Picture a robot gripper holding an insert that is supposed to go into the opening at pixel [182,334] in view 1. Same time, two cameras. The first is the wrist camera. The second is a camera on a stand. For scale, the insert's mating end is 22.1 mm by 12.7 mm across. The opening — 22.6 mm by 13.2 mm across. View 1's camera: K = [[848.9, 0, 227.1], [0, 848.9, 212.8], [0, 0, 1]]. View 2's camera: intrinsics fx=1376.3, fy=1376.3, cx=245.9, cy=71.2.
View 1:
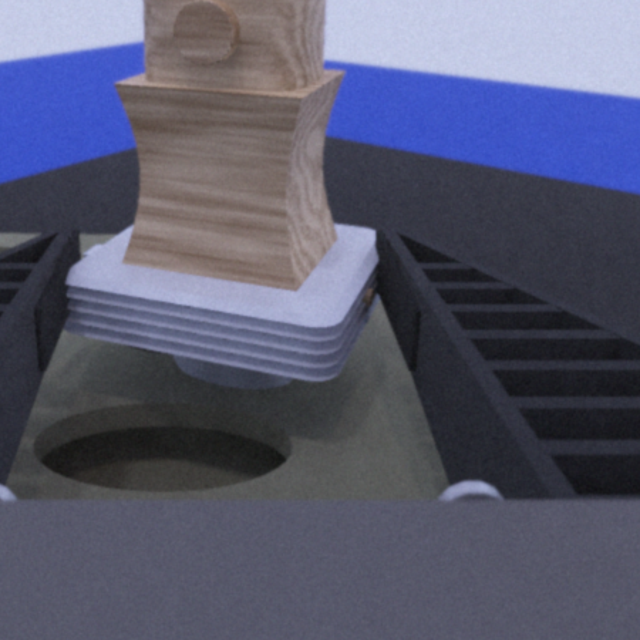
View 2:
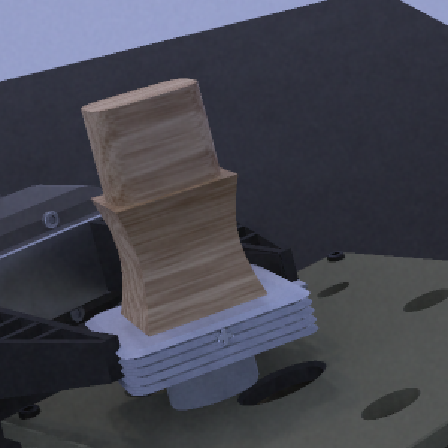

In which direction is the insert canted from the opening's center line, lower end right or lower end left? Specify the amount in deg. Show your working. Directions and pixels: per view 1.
Lower end at (233, 368)
50 mm back along its center line: (234, 80)
If it were straight, that would be at (234, 80)
The difference has a component of 0.0 px right
At about 6.51 px/mm, that's 0.0 / 6.51 = 0.0 mm
Its upper end leans asin(0.0 / 50) = 0° that way
Answer: 0 degrees

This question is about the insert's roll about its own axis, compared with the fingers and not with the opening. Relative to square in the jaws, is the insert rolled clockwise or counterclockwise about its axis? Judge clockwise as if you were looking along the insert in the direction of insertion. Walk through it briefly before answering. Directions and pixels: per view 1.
Across its lower end, its midline runs from (179, 357) to (290, 379)
Square in the fingers, that would run from (174, 368) to (293, 368)
So it's rolled about 22° clockwise
Answer: clockwise

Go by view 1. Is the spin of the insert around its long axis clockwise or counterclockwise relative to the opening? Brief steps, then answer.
Across its lower end, its midline runs from (179, 357) to (290, 379)
Matched to the opening, that would run from (174, 367) to (293, 369)
So it's rolled about 20° clockwise
Answer: clockwise

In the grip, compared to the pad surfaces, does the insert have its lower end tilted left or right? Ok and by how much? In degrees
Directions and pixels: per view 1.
0 degrees

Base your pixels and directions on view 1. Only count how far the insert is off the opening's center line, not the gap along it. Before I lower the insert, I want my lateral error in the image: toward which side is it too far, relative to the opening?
The right.

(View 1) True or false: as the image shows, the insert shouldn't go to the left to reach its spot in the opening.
False

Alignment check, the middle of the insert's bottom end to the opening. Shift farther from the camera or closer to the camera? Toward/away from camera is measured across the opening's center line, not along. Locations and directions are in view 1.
farther
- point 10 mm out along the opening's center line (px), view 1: (181, 285)
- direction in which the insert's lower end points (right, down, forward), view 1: [0.00, 0.95, 0.33]
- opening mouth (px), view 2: (282, 382)
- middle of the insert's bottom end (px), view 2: (216, 392)
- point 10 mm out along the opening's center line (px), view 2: (272, 342)
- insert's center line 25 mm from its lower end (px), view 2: (189, 291)
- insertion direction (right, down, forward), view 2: [0.24, 0.96, 0.13]
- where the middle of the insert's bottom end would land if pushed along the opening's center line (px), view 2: (216, 393)
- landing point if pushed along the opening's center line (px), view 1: (233, 369)

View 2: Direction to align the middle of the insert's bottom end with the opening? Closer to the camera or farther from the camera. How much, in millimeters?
4.5 mm closer

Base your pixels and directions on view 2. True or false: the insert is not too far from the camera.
False
